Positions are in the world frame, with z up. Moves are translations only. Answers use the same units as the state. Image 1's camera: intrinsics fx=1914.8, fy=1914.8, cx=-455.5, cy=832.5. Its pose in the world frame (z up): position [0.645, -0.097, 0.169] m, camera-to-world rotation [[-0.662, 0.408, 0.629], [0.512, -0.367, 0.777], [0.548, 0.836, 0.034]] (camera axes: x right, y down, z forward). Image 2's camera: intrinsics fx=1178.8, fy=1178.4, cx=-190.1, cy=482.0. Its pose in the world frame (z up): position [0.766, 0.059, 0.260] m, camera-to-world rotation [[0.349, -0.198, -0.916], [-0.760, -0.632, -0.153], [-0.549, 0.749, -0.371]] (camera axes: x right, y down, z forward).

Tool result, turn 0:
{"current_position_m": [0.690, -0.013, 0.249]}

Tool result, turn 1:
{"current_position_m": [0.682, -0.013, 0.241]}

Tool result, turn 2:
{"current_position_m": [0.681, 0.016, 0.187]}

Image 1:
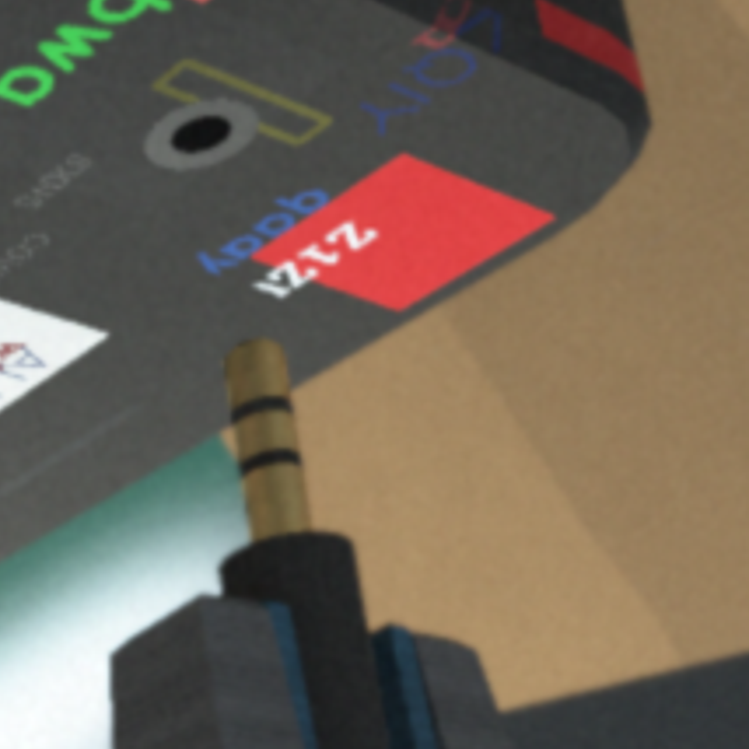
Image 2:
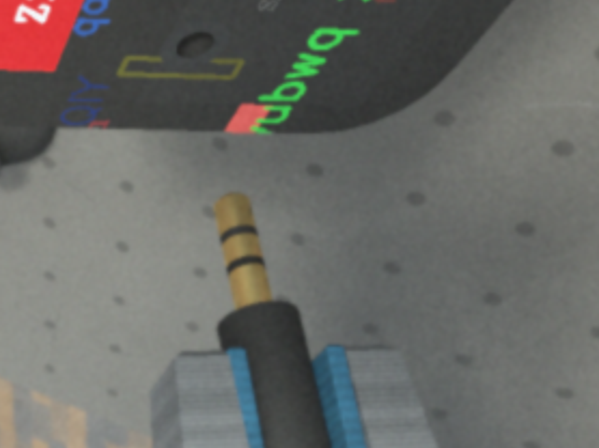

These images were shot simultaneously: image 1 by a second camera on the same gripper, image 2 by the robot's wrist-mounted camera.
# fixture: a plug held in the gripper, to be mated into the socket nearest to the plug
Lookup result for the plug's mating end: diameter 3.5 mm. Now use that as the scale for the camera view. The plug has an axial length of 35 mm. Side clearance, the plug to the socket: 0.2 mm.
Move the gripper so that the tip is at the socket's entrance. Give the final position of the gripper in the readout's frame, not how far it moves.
[0.680, 0.028, 0.174]

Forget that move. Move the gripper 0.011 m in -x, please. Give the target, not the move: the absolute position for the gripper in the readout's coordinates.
[0.670, 0.016, 0.187]
